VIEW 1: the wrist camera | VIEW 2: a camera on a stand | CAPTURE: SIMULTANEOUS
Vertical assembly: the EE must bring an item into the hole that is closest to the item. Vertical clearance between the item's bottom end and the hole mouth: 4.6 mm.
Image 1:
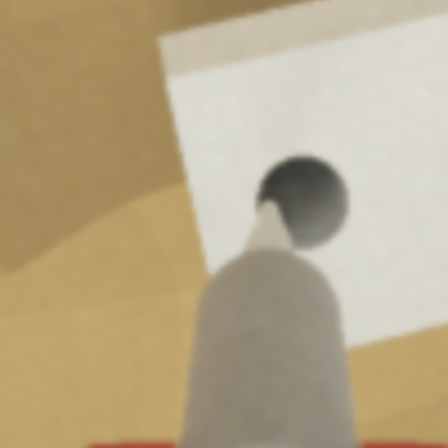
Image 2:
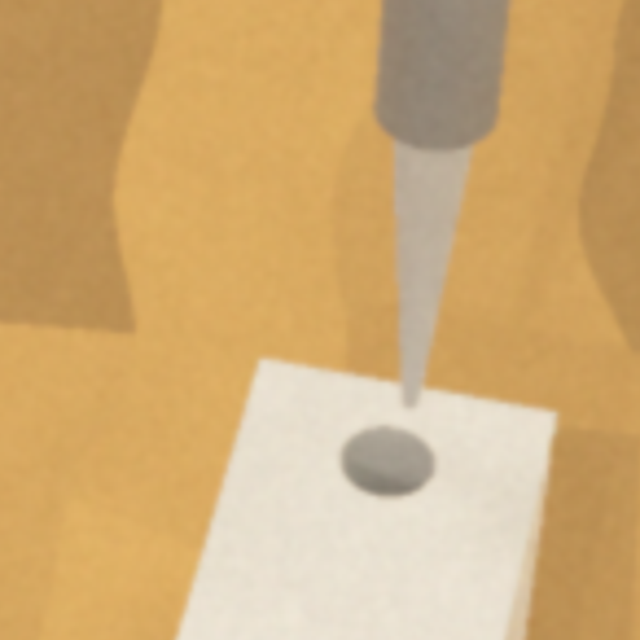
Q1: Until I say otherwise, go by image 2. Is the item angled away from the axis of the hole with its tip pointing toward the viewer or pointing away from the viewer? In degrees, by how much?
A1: 5 deg toward
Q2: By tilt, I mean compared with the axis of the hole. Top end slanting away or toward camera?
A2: away
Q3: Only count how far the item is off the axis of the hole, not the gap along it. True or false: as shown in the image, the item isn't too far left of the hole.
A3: True
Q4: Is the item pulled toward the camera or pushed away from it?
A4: pushed
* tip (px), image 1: (268, 209)
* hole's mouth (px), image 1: (302, 202)
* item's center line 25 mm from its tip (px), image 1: (268, 285)
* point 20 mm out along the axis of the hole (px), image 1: (325, 250)
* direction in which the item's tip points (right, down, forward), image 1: [0.00, 0.00, 1.00]
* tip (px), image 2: (409, 404)
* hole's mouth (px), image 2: (387, 461)
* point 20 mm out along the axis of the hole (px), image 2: (402, 311)
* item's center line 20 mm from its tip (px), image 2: (424, 238)
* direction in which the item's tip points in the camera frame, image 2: [0.02, 0.74, 0.67]
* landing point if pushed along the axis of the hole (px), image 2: (406, 437)
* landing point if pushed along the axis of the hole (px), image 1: (264, 199)
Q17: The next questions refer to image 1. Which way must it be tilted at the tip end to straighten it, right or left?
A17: left
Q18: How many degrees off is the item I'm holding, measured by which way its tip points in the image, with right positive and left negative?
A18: 4°
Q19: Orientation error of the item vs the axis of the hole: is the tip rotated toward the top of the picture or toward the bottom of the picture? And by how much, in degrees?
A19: 2 deg up
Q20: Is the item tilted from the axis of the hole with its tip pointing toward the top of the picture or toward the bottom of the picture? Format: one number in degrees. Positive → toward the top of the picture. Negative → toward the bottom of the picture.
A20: 2
